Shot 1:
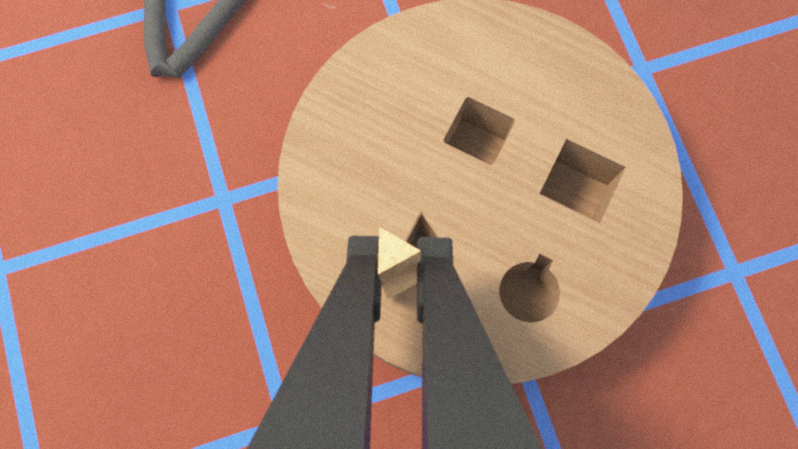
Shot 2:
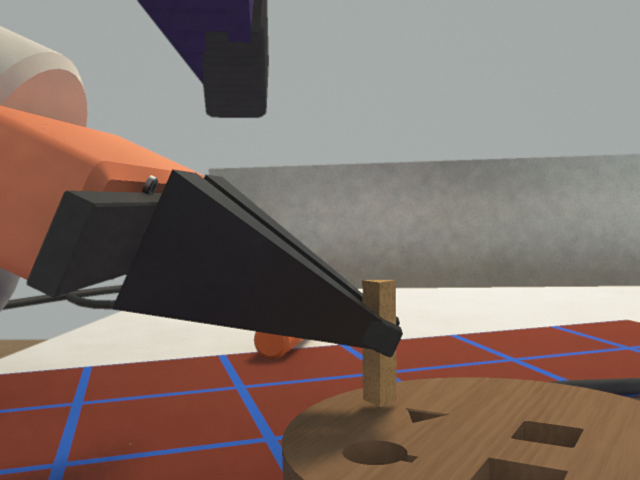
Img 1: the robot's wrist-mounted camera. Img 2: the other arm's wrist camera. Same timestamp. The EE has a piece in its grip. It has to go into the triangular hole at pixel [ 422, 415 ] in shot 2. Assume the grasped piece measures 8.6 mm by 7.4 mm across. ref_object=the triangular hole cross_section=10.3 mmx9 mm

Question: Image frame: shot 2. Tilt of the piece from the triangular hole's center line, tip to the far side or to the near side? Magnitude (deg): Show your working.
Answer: Tip at (379, 402)
30 mm back along its center line: (379, 283)
If it were straight, that would be at (377, 283)
The difference has a component of 0.6 px to the far side
At about 0.52 px/mm, that's 0.6 / 0.52 = 1.2 mm
Its back end leans asin(1.2 / 30) = 2° that way, so its tip points to the near side
Answer: Near side, 2 degrees
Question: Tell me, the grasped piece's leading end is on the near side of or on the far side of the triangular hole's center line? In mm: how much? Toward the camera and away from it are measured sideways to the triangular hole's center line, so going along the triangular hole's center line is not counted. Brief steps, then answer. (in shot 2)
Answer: Shot 2: tip at (379, 402), triangular hole at (422, 415)
Shot 1: tip at (398, 280), triangular hole at (423, 238)
Let g be the gap along the axis, d the offset away from shot 2's camera, and s the offset to the right in shot 2
s ≈ -10.4 mm
In shot 2 it looks 3.0 mm out along the axis: 0.95 g + 0.31 d + 0.01 s = 3.0
In shot 1 it looks -3.7 mm across the axis (right is positive): -0.99 d - 0.11 s = -3.7
Solving: g = 1.7 mm, d = 4.9 mm
Answer: Far side, 4.9 mm
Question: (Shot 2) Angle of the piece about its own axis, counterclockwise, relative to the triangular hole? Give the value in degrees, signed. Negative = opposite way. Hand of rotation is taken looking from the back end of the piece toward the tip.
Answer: 26
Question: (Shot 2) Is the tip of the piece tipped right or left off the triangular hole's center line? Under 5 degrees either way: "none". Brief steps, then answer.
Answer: Tip at (379, 402)
30 mm back along its center line: (379, 283)
If it were straight, that would be at (377, 283)
The difference has a component of 2.0 px right
At about 4.01 px/mm, that's 2.0 / 4.01 = 0.5 mm
Its back end leans asin(0.5 / 30) = 1° that way, so its tip points left
Answer: none
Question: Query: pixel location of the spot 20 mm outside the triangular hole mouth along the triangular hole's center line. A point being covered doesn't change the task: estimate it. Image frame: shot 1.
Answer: (426, 216)
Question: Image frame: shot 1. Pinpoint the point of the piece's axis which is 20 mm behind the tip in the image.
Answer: (395, 262)
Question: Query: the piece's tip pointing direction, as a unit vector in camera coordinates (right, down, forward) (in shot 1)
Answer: [0.04, 0.26, 0.97]
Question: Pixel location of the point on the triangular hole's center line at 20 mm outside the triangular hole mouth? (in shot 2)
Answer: (420, 333)
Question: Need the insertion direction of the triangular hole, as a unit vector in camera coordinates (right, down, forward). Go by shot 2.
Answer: [0.03, 1.00, 0.06]
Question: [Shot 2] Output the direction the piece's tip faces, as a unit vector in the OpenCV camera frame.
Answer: [0.01, 1.00, 0.02]
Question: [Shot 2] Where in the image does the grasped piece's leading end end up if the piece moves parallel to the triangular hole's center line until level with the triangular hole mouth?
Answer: (379, 408)
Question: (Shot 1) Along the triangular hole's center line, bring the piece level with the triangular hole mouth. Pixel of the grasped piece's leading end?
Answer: (398, 281)
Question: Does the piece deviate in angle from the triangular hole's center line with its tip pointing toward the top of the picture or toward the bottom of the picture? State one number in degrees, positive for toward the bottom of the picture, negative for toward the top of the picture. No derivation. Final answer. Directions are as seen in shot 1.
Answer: 1
